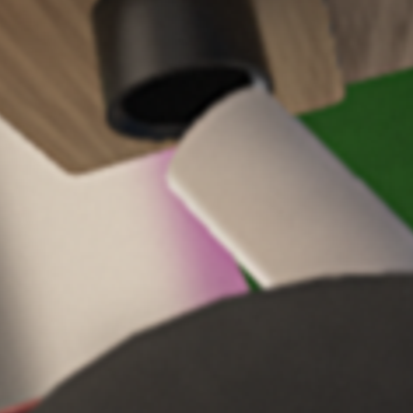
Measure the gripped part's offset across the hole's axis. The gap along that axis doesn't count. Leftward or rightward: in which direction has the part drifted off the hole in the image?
Rightward

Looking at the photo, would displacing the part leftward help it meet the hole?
Yes

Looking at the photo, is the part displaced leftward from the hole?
No

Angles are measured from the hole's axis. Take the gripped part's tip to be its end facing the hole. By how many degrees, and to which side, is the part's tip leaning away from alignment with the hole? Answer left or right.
29 degrees, left

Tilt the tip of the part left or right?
Right

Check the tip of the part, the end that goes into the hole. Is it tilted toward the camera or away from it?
Away from it

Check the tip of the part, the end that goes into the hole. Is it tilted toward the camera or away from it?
Away from it

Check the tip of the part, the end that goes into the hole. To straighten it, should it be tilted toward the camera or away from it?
Toward the camera
